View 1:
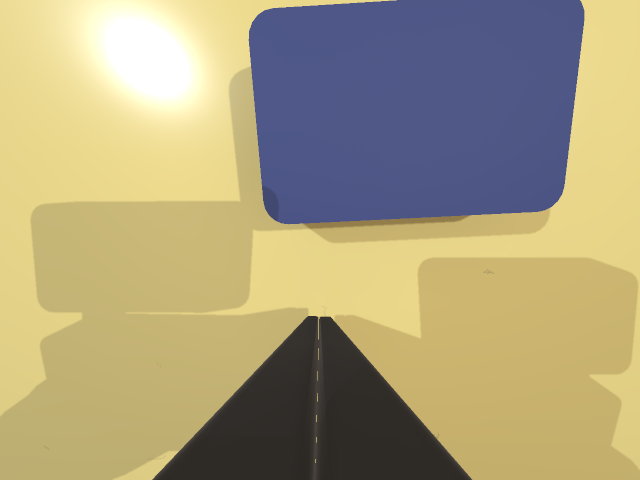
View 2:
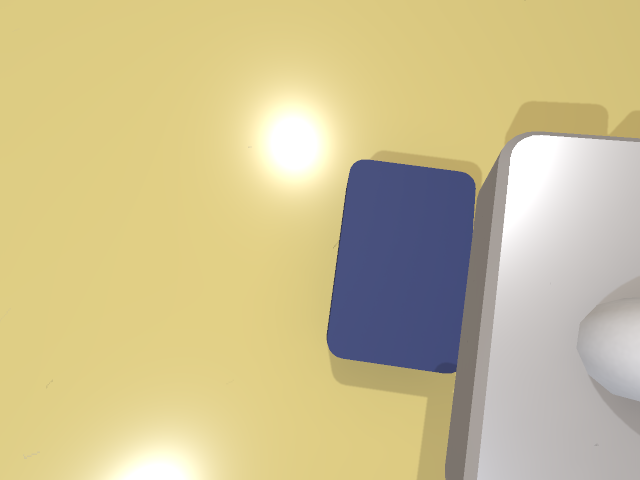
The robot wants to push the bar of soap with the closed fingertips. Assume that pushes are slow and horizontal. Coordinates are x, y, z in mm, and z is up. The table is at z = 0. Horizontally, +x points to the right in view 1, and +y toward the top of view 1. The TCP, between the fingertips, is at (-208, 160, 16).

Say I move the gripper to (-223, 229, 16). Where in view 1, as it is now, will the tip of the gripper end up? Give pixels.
(270, 121)

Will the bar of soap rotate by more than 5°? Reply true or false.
true
